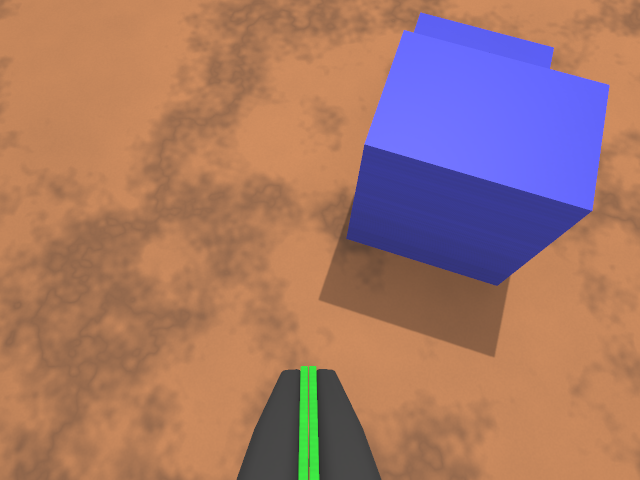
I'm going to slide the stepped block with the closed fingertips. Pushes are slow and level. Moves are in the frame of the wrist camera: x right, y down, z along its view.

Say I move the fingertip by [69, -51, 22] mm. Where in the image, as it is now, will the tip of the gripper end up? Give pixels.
[556, 178]

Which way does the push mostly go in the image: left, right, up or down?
right

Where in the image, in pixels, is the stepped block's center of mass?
[459, 153]

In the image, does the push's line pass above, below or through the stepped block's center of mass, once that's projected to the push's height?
Below it

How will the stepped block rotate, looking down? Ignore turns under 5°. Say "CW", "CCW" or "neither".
CCW

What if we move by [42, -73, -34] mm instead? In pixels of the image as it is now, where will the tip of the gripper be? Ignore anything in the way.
[555, 5]

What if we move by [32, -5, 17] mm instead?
[428, 348]

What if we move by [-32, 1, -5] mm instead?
[164, 393]

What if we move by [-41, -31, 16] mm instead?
[156, 253]

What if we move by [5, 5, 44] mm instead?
[327, 359]

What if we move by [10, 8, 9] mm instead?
[348, 404]
